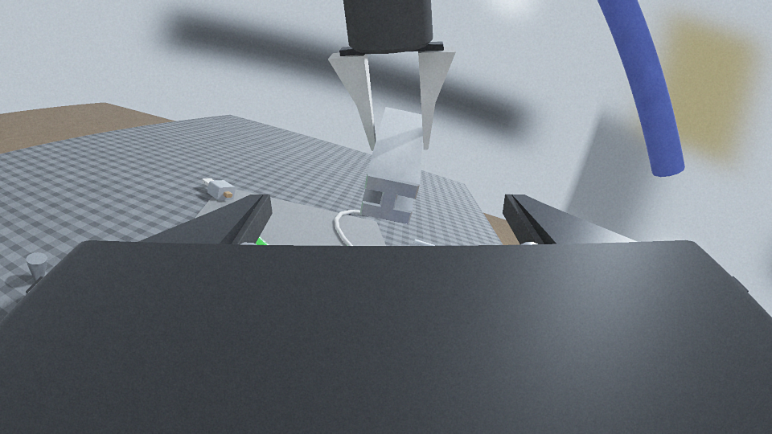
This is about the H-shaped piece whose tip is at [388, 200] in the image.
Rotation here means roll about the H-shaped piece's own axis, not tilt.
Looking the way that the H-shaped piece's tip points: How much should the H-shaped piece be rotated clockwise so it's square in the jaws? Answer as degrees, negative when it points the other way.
+15
